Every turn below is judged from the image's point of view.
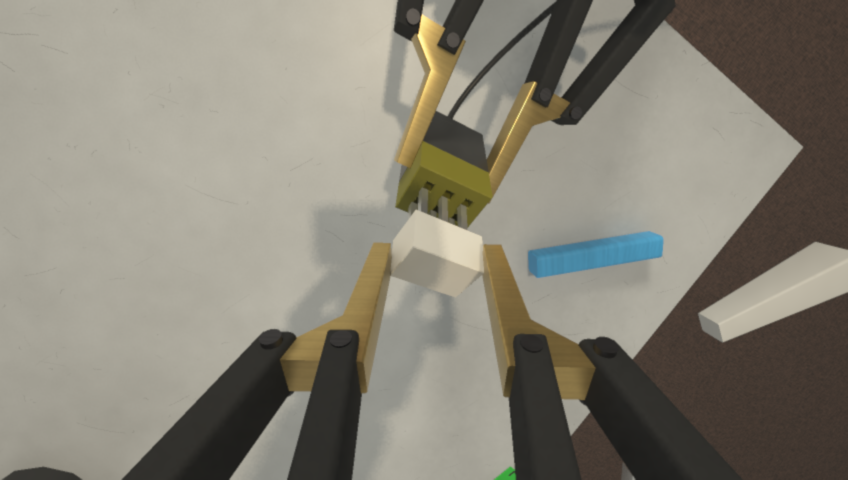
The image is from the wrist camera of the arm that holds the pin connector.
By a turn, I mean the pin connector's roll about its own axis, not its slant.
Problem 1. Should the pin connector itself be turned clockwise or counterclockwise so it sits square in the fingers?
counterclockwise
